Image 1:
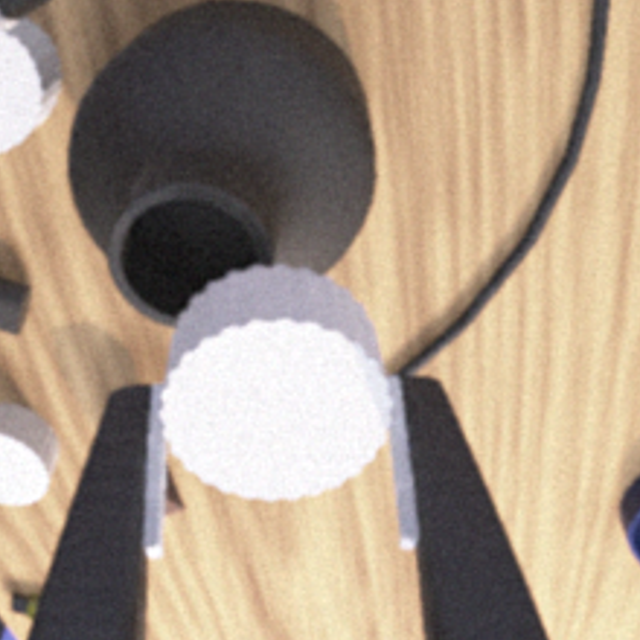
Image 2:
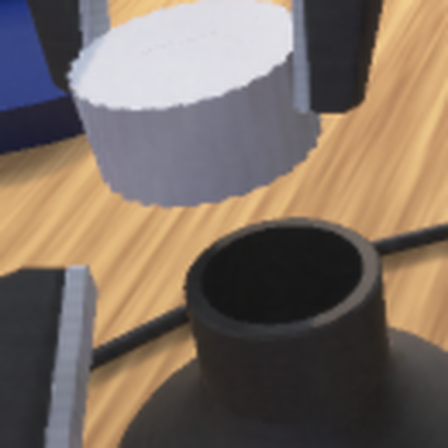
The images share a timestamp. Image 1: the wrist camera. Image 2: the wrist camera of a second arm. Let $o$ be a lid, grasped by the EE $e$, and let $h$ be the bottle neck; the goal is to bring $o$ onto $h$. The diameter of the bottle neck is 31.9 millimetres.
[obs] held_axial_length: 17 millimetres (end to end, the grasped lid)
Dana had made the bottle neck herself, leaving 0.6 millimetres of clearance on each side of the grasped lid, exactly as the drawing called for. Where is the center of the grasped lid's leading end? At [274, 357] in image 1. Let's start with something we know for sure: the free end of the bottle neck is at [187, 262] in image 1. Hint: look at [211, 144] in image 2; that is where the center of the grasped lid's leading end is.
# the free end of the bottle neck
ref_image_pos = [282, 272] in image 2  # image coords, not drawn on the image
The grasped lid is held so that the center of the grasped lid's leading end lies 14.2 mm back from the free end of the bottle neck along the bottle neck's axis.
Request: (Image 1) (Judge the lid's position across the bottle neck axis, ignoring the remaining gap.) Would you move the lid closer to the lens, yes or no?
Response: Yes

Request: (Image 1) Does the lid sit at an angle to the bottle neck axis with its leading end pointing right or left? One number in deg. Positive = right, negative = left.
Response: -4

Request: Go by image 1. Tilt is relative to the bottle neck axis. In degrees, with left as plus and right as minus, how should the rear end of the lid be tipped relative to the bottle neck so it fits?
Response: +4°

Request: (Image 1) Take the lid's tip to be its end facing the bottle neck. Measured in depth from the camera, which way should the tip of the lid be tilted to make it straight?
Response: Toward the camera

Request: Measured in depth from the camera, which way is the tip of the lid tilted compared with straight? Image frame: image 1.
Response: Away from the camera
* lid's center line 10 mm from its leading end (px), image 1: [275, 391]
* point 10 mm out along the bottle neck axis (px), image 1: [178, 290]
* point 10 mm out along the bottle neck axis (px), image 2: [274, 221]
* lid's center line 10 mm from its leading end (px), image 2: [196, 90]
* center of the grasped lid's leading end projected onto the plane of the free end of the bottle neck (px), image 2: [225, 216]
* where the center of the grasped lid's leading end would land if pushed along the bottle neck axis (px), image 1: [279, 313]

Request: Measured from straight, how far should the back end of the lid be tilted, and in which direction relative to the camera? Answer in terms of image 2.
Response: 2°, toward the camera

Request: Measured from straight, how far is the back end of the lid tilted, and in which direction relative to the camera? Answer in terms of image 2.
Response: 2°, away from the camera

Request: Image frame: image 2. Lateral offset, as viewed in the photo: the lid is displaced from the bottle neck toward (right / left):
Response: Left

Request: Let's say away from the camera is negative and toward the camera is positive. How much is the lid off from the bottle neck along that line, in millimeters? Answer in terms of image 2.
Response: -18.6 mm

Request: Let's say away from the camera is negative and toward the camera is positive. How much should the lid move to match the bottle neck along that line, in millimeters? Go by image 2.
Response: +18.6 mm
